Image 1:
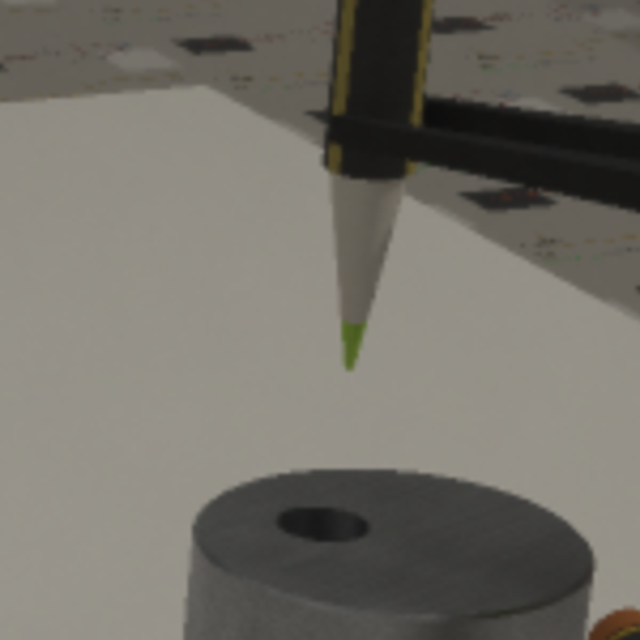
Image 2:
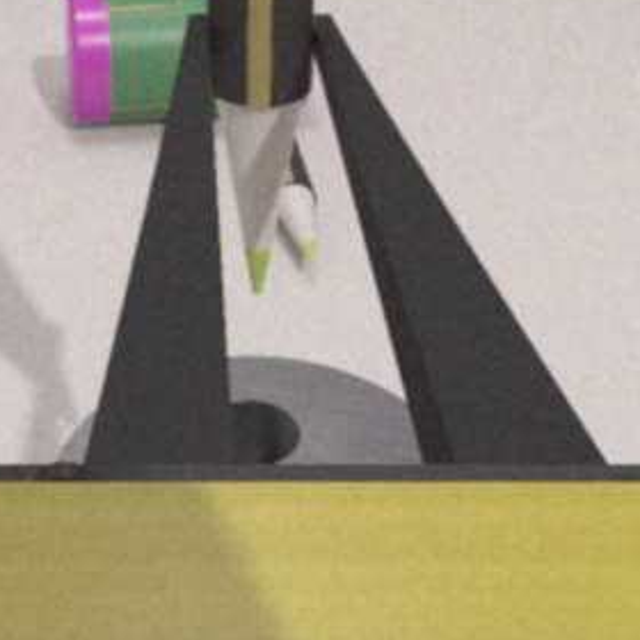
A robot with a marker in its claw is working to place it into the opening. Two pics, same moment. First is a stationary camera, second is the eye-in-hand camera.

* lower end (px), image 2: [257, 291]
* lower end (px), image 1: [349, 368]

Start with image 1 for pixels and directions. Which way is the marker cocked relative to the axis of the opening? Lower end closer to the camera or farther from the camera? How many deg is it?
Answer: farther, 1°
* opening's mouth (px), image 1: [322, 524]
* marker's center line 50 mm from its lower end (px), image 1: [379, 65]
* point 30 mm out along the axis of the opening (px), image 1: [340, 351]
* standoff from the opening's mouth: 27.4 mm
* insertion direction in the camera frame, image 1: [-0.01, 0.90, 0.43]
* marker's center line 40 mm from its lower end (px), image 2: [259, 43]
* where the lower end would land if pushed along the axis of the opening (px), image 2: [253, 439]
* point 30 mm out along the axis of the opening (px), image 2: [255, 270]
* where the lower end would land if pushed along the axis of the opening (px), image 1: [333, 526]
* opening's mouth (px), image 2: [251, 432]
